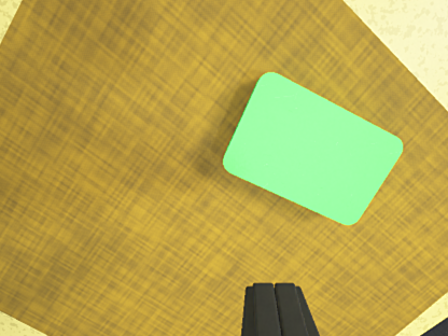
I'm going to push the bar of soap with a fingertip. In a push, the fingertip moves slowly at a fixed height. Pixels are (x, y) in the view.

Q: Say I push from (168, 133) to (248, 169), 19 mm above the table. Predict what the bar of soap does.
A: It slides, and turns counterclockwise by about 15° (seen from above).
